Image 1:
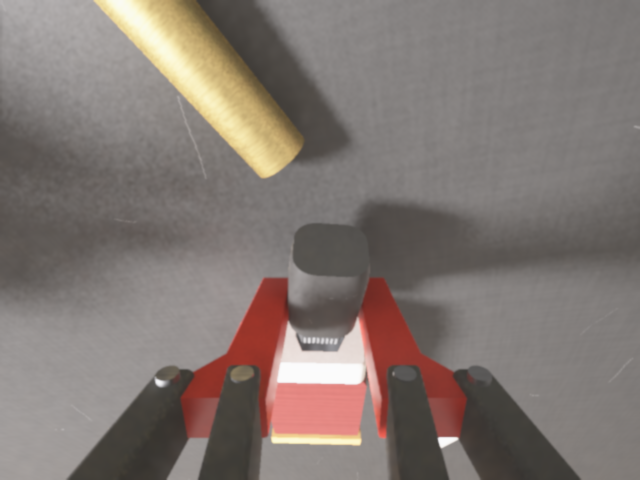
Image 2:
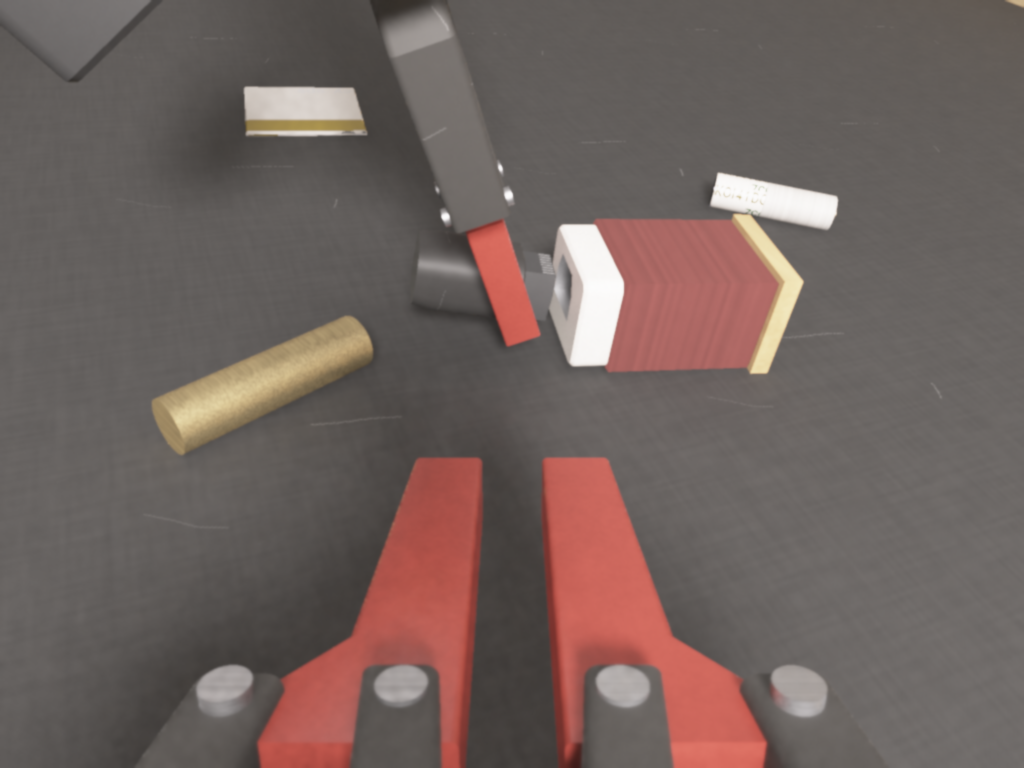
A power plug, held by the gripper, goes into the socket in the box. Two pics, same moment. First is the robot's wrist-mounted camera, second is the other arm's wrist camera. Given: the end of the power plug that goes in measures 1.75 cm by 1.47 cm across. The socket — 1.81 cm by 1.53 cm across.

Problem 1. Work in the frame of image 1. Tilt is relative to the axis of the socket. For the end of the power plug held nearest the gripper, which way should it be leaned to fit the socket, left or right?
left
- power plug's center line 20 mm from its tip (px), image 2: (484, 276)
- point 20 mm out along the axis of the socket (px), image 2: (500, 285)
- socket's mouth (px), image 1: (320, 333)
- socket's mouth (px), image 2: (563, 285)
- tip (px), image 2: (547, 285)
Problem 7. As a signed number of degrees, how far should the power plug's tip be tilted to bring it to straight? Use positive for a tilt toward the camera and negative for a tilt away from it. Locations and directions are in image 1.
+6.8°
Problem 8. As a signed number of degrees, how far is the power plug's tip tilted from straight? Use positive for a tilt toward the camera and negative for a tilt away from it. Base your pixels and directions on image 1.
-6.8°
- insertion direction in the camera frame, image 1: [0.00, 0.75, 0.66]
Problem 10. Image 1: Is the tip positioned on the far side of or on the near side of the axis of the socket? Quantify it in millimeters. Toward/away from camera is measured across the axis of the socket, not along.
0 mm
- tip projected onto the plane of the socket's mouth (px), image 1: (320, 332)
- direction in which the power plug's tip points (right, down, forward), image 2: [0.97, 0.11, 0.21]
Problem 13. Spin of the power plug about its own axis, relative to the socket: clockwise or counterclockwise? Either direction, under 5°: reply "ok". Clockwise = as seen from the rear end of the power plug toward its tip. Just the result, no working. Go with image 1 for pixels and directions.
ok
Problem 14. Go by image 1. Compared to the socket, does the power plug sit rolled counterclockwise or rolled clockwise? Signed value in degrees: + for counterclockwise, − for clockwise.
1.2
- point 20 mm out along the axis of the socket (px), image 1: (320, 297)
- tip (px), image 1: (320, 324)
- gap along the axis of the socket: 5 mm
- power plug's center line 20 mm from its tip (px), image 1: (324, 293)
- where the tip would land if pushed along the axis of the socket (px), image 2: (563, 285)
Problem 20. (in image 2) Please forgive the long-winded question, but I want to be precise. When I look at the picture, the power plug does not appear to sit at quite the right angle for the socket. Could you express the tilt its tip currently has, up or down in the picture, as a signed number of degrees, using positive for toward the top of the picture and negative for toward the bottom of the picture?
-8.1°
